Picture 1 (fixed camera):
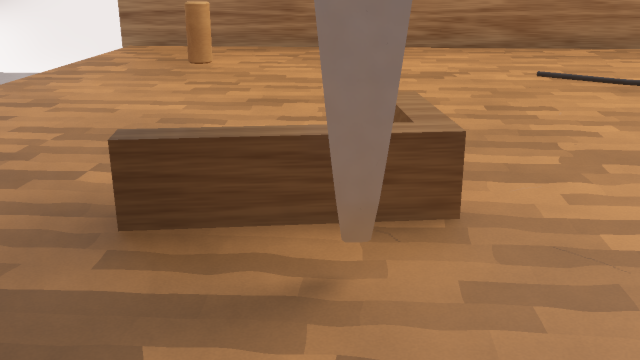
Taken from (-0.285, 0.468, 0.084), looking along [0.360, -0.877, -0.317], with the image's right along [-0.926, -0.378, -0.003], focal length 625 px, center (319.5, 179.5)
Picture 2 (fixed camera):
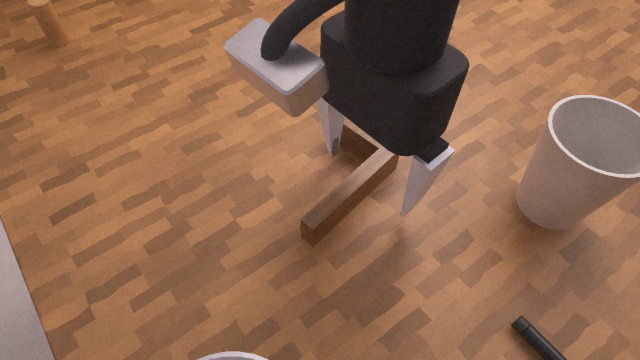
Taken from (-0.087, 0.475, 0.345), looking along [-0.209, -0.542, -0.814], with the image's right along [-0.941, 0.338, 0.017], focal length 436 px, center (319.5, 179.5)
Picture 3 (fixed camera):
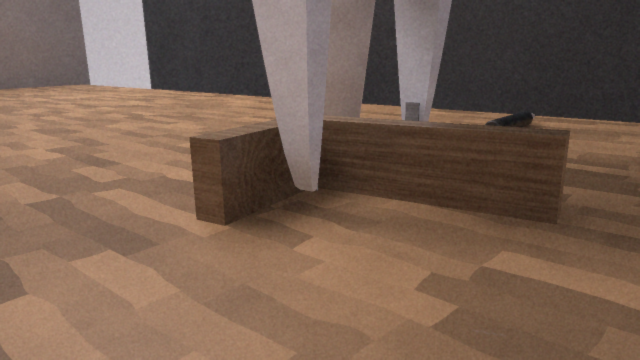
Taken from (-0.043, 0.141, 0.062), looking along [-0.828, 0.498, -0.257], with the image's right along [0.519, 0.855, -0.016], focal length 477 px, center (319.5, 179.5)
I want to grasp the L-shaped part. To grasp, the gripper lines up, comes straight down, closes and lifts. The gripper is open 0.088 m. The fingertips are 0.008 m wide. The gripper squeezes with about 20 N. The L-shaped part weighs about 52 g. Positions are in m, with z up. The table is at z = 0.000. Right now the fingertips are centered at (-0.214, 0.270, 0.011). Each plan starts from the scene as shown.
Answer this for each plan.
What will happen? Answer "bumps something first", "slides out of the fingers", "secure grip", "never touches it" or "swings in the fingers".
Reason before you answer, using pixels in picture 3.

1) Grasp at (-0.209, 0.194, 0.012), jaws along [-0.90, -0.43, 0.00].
Open fingertips: (137, 177) and (310, 211)
Their height above the table: 0.012 m
Way in: clear.
The fingers overlap it by 0.020 m from their tips.
Width at the pads: 0.014 m
Once gripped, the pads press on it head-on.
Weight: about 52 g
Center of mass: (359, 162), 0.065 m horizontally from the middle of where it's gripped
The pads can hold that.
Answer: secure grip

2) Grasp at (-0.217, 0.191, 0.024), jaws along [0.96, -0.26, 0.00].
Open fingertips: (191, 139) and (198, 189)
Their height above the table: 0.024 m
Way in: clear.
The fingers overlap it by 0.008 m from their tips.
They meet a corner or a slope.
That's too steep for friction to hold.
Answer: slides out of the fingers
